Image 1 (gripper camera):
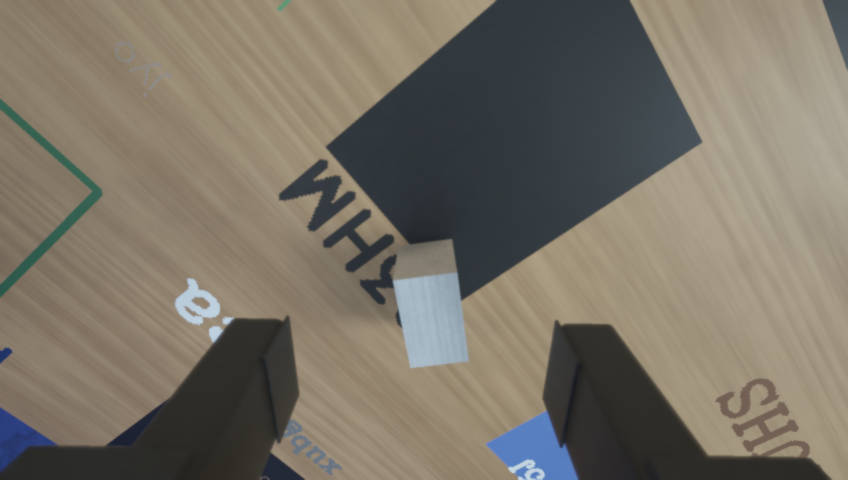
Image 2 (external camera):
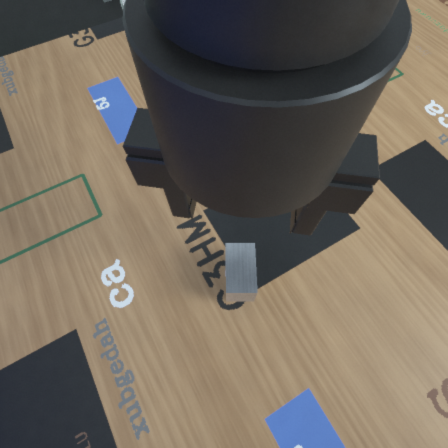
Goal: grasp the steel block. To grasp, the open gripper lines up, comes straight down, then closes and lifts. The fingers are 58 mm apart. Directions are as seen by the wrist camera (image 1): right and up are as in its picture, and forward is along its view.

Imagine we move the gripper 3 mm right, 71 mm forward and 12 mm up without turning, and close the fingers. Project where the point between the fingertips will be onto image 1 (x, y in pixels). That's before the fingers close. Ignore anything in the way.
[429, 278]

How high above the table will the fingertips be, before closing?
5 mm

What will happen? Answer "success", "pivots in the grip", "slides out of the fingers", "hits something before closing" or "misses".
success
